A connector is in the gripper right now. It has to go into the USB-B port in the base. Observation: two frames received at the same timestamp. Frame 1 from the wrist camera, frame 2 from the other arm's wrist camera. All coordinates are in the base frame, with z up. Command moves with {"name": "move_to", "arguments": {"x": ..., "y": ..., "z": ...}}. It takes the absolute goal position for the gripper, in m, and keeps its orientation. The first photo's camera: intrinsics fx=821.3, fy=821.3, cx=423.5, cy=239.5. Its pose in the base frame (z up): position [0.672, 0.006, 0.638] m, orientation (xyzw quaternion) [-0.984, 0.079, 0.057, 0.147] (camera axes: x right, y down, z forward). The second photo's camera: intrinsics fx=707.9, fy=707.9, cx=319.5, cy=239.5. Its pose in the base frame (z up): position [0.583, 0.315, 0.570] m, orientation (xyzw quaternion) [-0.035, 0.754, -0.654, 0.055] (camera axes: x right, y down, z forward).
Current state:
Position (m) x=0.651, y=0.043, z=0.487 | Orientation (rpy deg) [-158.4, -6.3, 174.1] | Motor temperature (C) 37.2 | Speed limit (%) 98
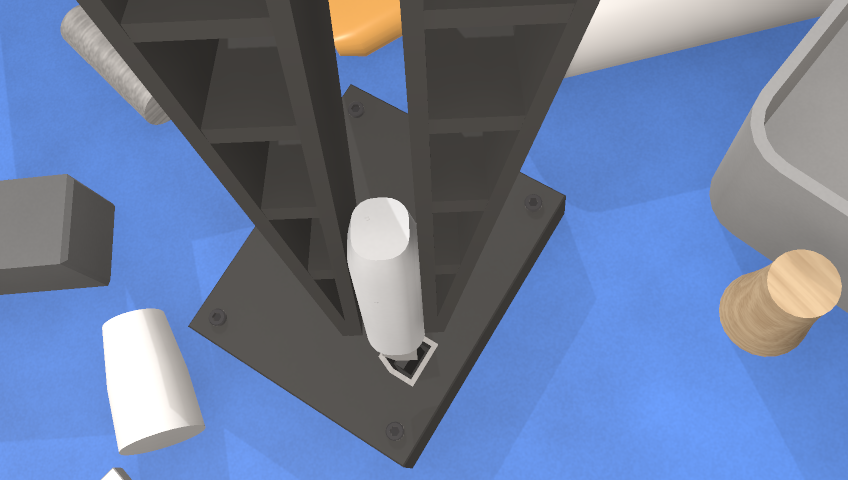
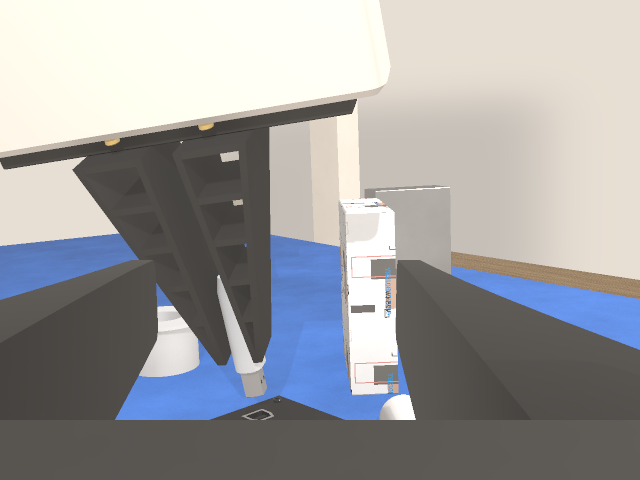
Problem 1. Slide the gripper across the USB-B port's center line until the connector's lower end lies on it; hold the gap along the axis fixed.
{"name": "move_to", "arguments": {"x": 0.651, "y": 0.042, "z": 0.487}}
